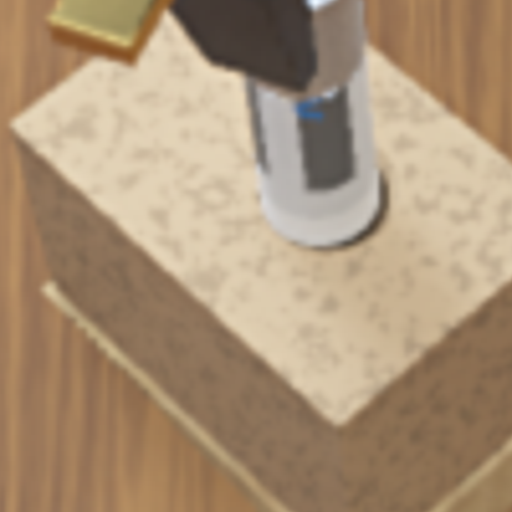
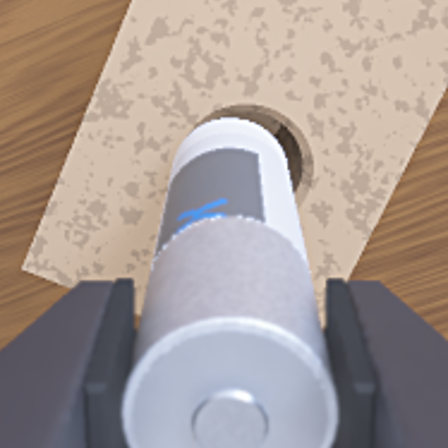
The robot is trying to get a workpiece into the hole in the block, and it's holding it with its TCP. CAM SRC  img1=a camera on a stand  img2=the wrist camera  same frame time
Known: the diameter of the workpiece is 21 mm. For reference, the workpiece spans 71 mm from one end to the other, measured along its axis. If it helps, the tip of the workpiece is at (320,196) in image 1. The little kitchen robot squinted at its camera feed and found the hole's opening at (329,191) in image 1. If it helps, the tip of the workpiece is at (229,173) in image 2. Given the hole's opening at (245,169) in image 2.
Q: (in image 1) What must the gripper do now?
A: Move the workpiece 2 mm to the right and 2 mm away from the viewer. Then guide it straight in.
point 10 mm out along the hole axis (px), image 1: (325,161)
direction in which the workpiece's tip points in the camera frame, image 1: [0.06, 0.56, 0.82]
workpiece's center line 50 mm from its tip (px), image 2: (229,313)
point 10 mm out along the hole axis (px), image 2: (246,188)
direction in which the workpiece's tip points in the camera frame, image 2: [0.00, -0.23, 0.97]
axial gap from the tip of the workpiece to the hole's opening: 3 mm
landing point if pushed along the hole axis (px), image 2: (229,168)
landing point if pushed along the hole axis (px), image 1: (321,204)
